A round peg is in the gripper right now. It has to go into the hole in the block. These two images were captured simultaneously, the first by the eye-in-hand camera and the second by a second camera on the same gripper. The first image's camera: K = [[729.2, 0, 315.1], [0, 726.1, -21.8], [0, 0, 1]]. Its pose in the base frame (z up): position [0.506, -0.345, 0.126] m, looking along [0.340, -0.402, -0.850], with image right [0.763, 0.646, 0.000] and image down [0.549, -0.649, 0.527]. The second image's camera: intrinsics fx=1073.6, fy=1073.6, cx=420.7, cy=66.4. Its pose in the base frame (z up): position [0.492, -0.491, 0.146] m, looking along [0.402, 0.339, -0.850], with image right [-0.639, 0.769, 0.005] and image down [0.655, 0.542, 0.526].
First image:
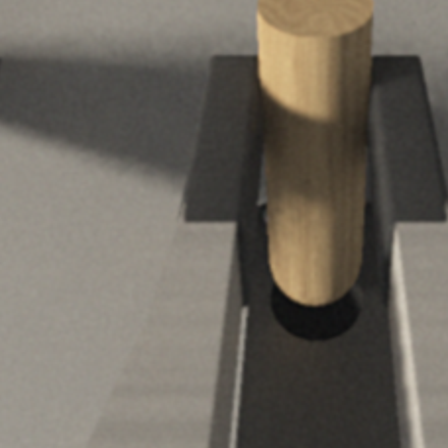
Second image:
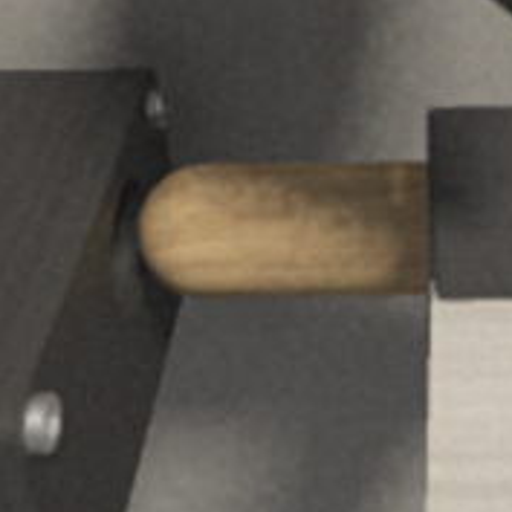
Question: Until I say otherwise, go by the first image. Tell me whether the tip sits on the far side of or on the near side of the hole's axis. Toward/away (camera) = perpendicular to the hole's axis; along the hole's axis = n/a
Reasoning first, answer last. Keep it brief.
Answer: The first image: tip at (315, 283), hole at (316, 297)
The second image: tip at (141, 232), hole at (131, 246)
Let g be the gap along the axis, d the offset away from the first image's camera, and s the offset to the right in the first image
s ≈ -0.2 mm
In the first image it looks 2.9 mm out along the axis: 0.57 g + 0.82 d = 2.9
In the second image it looks 1.3 mm out along the axis: 0.97 g + 0.2 d + 0.17 s = 1.3
Solving: g = 0.8 mm, d = 3.0 mm
Answer: far side
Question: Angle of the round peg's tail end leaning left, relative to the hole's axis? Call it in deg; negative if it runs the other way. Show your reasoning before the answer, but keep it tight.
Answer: Tip at (315, 283)
50 mm back along its center line: (315, 115)
If it were straight, that would be at (315, 116)
The difference has a component of 0.1 px left
At about 5.31 px/mm, that's 0.1 / 5.31 = 0.0 mm
Its tail end leans asin(0.0 / 50) = 0° that way
Answer: 0
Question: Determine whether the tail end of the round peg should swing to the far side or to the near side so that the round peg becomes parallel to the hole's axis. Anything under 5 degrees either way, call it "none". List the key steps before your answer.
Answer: If it were straight, the round peg would be seen about 35° from end-on
It's seen about 36° from end-on
Its tail end leans 36 - 35 = 1° to the far side, so its tip points to the near side
Answer: none
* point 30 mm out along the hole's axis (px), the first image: (316, 205)
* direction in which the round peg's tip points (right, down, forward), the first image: [0.00, 0.86, 0.52]
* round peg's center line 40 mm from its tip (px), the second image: (409, 227)
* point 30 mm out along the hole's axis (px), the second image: (335, 244)
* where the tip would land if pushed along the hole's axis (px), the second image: (135, 232)
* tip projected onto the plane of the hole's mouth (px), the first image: (315, 285)
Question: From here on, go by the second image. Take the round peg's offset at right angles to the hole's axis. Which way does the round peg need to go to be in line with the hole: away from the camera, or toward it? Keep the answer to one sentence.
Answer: It needs to go toward the camera.
